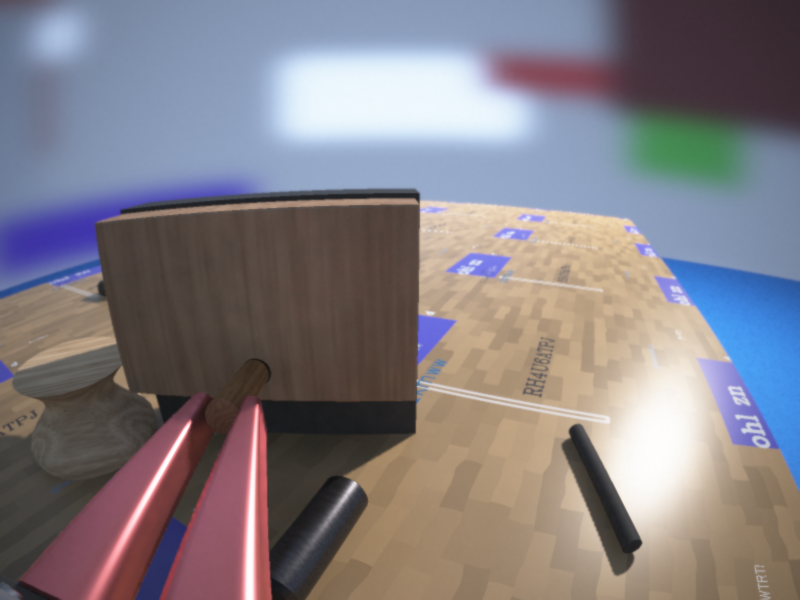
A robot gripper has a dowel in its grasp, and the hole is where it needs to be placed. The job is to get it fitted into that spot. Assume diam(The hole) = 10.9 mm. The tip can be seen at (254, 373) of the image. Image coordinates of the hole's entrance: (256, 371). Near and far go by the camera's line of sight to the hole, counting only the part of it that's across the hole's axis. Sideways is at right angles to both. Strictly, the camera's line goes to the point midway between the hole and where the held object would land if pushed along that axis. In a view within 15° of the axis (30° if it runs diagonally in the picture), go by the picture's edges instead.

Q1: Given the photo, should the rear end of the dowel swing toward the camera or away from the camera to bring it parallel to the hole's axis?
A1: Away
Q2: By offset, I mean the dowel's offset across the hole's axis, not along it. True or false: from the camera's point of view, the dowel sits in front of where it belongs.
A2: True
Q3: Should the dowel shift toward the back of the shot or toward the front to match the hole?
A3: Toward the back
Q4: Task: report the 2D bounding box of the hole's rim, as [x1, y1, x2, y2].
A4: [242, 358, 271, 385]
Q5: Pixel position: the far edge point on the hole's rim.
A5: (250, 382)
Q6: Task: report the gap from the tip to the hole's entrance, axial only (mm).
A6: 2.8 mm
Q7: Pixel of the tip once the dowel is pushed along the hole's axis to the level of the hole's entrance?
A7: (256, 369)
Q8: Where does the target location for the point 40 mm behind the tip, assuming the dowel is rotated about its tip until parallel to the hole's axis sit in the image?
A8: (217, 442)
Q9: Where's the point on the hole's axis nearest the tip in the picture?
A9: (254, 375)
